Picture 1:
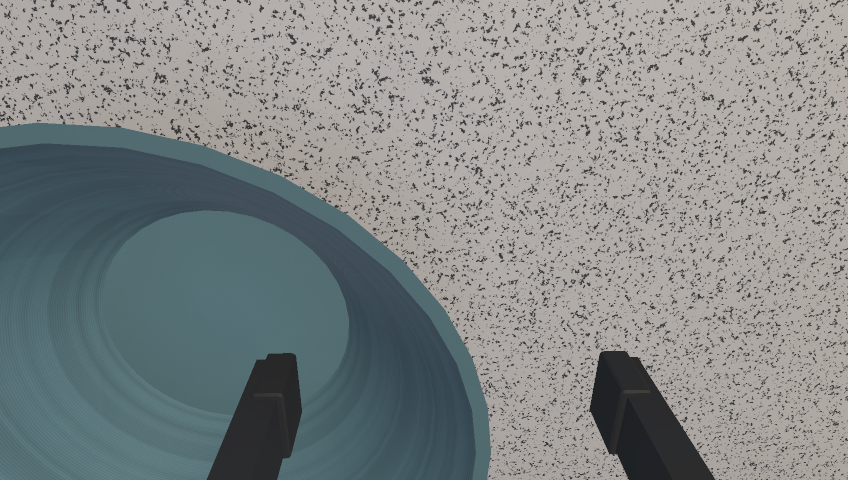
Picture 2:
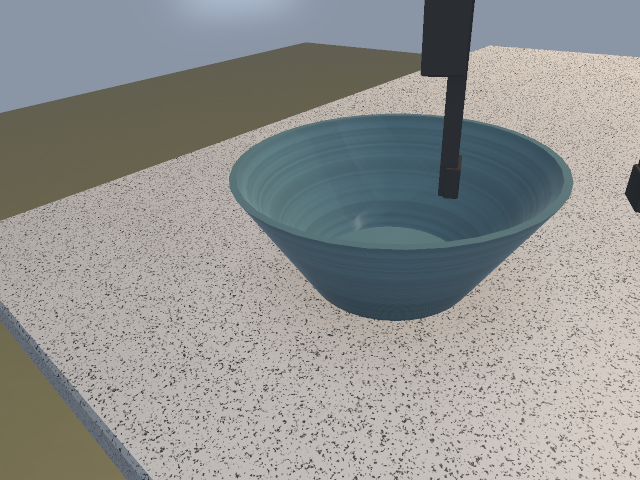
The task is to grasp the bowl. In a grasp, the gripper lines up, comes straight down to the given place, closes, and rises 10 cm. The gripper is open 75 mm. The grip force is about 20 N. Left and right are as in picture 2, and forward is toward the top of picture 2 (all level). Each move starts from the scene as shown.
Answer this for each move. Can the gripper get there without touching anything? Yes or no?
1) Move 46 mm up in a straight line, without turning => Yes
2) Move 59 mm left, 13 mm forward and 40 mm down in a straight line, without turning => No
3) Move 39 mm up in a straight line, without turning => Yes
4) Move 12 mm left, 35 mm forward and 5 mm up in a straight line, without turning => Yes
